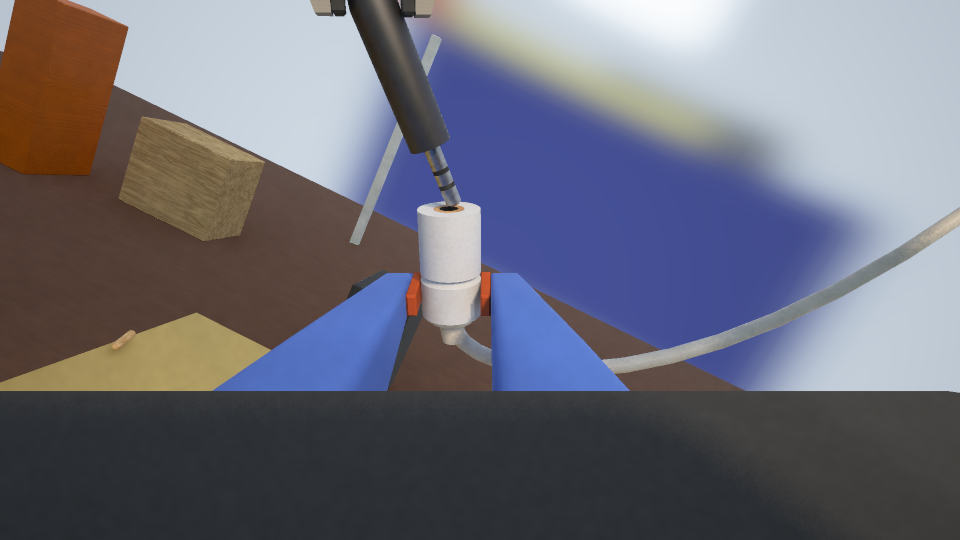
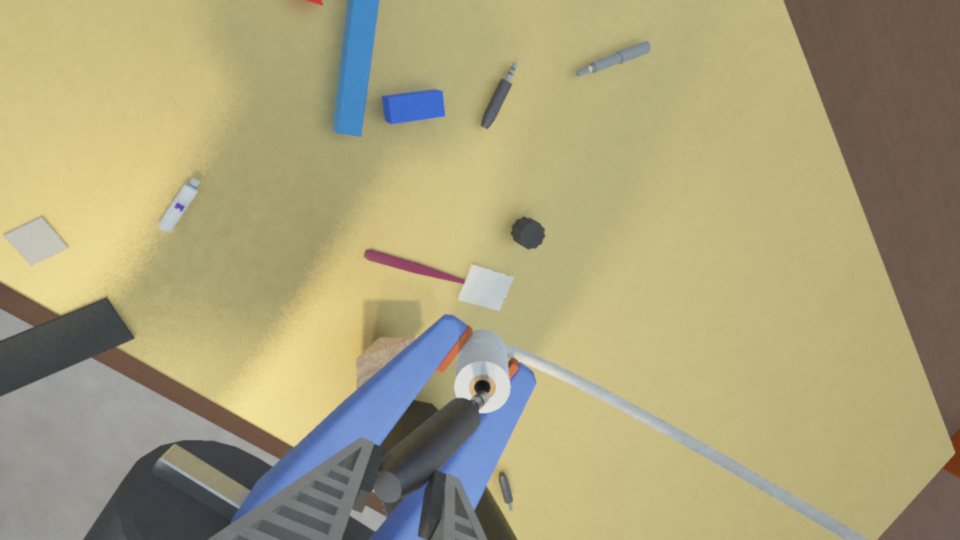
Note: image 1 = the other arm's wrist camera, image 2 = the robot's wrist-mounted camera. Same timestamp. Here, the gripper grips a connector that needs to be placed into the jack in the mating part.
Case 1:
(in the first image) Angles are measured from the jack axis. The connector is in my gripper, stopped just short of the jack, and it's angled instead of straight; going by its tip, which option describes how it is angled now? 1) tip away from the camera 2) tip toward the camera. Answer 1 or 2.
1
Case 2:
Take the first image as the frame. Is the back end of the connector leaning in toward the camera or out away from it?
toward
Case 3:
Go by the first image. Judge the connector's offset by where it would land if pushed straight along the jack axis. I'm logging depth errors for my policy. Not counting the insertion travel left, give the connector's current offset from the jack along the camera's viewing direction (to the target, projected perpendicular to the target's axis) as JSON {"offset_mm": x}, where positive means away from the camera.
{"offset_mm": -1.4}
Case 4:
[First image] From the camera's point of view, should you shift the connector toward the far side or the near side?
The far side
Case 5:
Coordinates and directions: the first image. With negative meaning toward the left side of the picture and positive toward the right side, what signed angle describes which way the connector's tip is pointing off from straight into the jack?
+20°
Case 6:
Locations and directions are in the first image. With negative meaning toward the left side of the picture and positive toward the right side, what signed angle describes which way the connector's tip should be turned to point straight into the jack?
-20°
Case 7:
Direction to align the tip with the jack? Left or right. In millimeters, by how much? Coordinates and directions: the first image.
1.2 mm left
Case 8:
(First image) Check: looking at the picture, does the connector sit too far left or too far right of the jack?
Too far right
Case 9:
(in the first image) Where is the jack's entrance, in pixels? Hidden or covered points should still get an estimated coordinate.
(448, 208)
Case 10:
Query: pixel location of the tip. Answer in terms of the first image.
(454, 204)
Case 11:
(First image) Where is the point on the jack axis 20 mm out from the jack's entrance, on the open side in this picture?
(446, 115)
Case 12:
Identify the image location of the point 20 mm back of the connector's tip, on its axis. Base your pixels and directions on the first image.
(418, 116)
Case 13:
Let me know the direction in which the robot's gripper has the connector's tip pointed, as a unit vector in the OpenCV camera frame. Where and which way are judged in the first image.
[0.33, 0.81, 0.48]
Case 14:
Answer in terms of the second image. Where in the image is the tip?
(483, 396)
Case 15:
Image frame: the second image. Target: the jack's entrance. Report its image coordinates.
(482, 387)
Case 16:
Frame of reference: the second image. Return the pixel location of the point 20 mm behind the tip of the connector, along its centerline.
(452, 425)
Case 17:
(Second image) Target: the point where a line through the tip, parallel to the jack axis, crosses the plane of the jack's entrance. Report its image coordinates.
(483, 394)
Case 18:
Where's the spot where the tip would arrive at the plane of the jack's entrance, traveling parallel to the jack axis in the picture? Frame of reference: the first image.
(454, 210)
